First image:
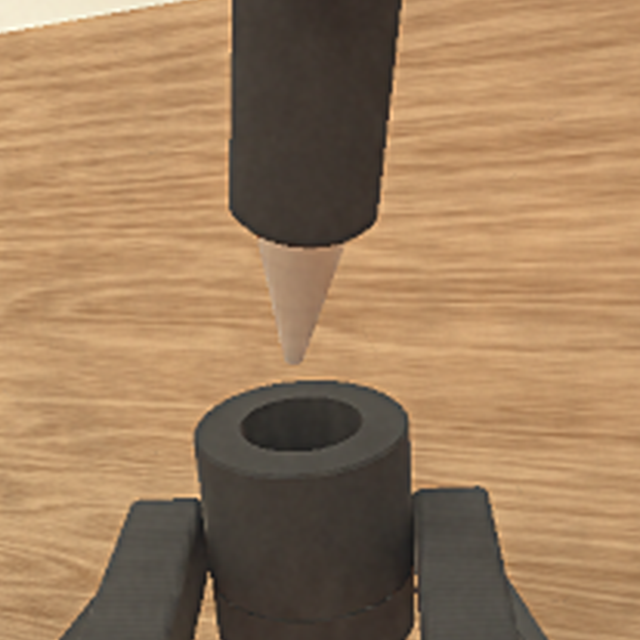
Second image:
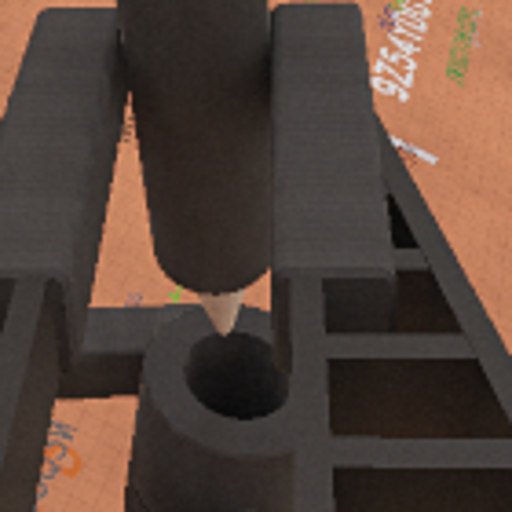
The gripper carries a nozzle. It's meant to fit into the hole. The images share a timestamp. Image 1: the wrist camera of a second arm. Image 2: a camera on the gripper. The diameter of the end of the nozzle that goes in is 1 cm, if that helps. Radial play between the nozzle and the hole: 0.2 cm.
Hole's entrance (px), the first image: (301, 423)
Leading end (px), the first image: (293, 359)
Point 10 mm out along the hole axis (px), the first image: (294, 341)
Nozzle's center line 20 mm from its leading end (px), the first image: (304, 190)
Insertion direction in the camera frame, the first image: [0.06, 0.89, 0.44]
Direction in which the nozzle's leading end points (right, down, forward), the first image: [-0.07, 0.78, 0.63]
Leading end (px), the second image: (224, 326)
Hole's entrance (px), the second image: (237, 374)
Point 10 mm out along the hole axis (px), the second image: (248, 320)
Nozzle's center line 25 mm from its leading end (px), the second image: (212, 204)
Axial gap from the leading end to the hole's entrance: 9.1 mm
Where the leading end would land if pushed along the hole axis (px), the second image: (214, 375)
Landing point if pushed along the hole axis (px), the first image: (299, 435)
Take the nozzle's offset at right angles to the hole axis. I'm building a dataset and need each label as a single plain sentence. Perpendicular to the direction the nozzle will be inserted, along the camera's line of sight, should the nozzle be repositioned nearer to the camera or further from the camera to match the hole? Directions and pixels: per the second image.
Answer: It should be repositioned further from the camera.
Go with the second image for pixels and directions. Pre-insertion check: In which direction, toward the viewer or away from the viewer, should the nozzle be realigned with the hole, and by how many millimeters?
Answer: Away from the viewer, 1.1 mm
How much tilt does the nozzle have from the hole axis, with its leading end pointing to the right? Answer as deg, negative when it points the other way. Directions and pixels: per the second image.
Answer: +9
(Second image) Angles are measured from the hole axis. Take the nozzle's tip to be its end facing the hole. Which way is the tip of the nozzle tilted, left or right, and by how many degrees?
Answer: Right, 9 degrees
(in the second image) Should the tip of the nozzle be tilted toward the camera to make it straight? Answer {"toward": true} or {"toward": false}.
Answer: {"toward": true}
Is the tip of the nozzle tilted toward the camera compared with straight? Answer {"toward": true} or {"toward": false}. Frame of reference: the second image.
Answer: {"toward": false}
